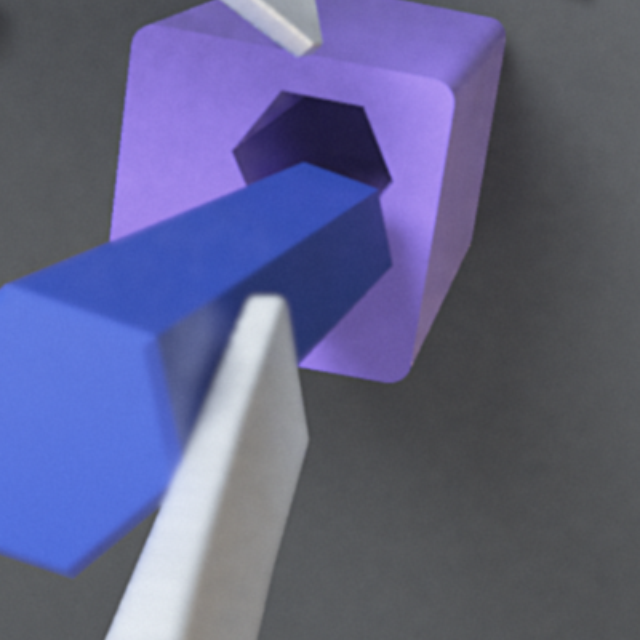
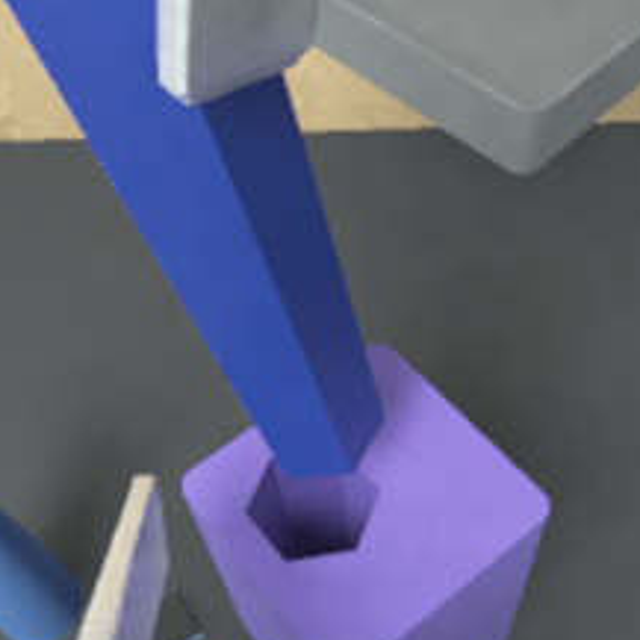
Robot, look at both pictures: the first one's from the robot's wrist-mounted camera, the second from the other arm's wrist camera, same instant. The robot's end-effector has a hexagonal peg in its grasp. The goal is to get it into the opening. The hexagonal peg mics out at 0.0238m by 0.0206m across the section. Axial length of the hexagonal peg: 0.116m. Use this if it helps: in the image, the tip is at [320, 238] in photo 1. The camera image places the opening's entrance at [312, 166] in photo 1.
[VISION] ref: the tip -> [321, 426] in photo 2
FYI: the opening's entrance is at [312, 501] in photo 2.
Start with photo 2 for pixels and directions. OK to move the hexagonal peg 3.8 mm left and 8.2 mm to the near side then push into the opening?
Not yet. Swing the hexagonal peg's tail end 7.5° right and 3.3° to the far side, pivoting on its tip. Turn it 9.4° counterclockwise, as seen from its tail end. Then make that move, and guide it straight in.
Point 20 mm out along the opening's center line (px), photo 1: [281, 196]
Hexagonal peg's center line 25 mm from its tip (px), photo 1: [285, 262]
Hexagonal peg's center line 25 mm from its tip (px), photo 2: [291, 357]
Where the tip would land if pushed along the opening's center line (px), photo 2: [326, 460]
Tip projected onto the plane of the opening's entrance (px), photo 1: [338, 216]
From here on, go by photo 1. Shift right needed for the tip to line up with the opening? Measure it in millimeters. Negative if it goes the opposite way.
-3.7
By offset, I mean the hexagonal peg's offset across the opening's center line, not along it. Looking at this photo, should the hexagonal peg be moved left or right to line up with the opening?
It should be moved left.
